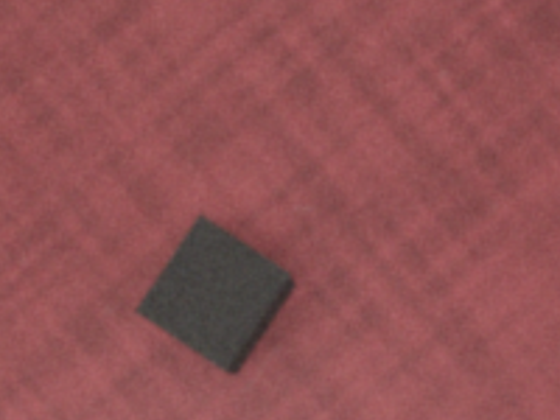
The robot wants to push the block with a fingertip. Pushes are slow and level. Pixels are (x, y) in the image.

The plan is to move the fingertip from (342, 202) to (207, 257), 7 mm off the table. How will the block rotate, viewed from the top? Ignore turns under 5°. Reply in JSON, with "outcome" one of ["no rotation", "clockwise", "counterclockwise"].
{"outcome": "counterclockwise"}
